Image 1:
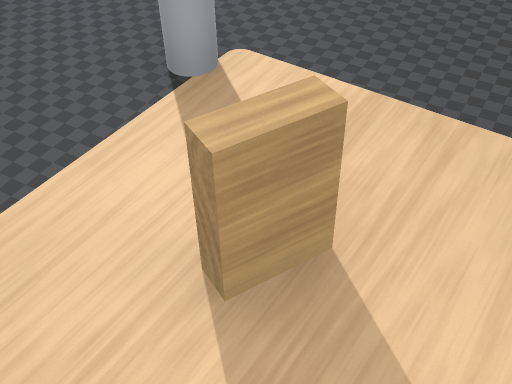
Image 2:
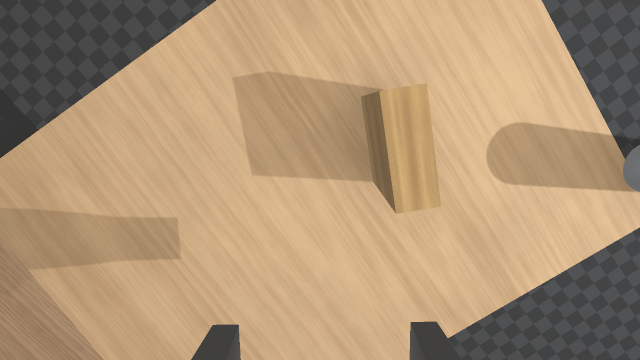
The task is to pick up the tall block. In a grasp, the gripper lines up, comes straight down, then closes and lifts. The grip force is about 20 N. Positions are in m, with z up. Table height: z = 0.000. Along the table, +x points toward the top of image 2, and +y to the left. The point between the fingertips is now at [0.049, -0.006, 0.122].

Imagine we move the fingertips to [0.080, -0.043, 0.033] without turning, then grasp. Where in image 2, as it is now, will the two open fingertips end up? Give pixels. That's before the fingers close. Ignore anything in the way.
[336, 204] and [441, 202]

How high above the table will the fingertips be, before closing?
0.033 m

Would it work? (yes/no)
yes

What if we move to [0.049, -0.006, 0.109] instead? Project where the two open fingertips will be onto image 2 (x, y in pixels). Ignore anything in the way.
[247, 334] and [402, 331]

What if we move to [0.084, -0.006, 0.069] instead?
[261, 215] and [387, 213]

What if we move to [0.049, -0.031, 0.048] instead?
[314, 268] and [424, 266]
